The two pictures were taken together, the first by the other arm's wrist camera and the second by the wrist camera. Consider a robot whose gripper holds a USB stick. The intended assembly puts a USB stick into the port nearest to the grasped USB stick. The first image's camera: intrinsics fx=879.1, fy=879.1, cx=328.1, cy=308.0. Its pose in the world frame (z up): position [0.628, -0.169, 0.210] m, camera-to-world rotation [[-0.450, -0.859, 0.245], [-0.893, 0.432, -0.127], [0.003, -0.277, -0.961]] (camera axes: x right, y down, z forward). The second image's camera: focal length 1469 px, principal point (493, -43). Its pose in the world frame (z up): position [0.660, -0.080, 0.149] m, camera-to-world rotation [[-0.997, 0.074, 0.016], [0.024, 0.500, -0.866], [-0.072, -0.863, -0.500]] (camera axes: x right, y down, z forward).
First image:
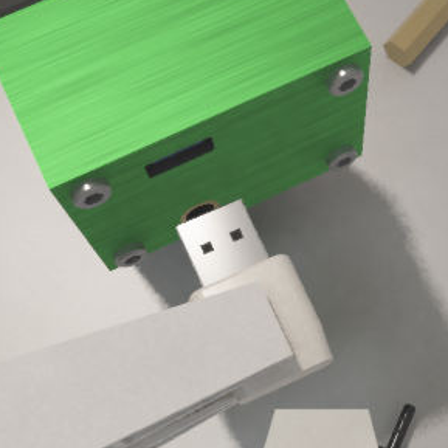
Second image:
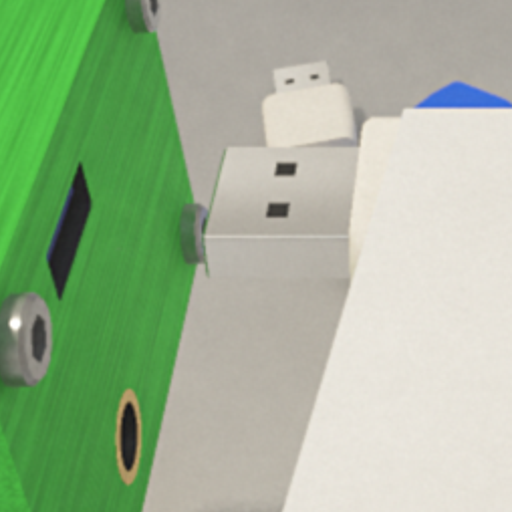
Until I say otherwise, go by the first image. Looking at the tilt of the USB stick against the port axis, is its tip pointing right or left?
Right
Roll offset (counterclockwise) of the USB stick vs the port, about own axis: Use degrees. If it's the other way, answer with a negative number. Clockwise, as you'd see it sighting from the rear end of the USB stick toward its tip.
0
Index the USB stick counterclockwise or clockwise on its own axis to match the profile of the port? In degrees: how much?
0°
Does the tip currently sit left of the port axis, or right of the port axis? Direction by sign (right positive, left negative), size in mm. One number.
0
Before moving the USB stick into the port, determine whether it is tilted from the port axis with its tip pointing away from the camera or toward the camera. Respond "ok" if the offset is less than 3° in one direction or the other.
Toward
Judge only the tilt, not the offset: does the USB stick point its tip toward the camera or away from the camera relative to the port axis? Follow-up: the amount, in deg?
Toward, 4°
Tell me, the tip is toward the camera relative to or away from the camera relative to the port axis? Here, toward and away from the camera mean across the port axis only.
Toward
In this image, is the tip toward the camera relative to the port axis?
Yes
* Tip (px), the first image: (209, 215)
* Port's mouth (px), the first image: (180, 157)
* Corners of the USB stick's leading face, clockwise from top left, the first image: (174, 226), (240, 197), (242, 206), (178, 234)
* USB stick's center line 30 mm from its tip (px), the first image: (283, 375)
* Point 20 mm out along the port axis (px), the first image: (228, 254)
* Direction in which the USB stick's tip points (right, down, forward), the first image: [-0.43, -0.89, 0.18]
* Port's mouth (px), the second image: (70, 228)
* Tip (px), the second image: (215, 210)
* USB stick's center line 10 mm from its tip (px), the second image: (335, 210)
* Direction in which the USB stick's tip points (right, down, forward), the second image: [-1.00, 0.00, 0.00]
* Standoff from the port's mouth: 13 mm
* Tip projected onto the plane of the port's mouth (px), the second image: (67, 221)
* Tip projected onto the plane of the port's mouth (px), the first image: (179, 155)
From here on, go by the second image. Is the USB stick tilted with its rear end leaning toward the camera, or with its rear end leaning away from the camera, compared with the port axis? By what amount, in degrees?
Away, 2°
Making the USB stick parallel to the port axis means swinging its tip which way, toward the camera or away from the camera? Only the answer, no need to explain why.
Away
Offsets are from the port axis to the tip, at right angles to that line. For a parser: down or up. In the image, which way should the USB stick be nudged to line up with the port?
down
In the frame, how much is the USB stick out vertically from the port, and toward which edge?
1 mm, toward the top edge
